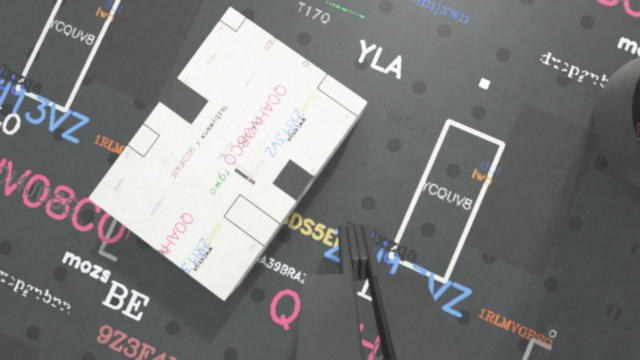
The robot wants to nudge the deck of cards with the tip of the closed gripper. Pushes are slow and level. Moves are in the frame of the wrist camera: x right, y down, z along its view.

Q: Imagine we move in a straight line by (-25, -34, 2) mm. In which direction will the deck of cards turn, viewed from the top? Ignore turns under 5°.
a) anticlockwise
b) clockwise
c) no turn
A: a
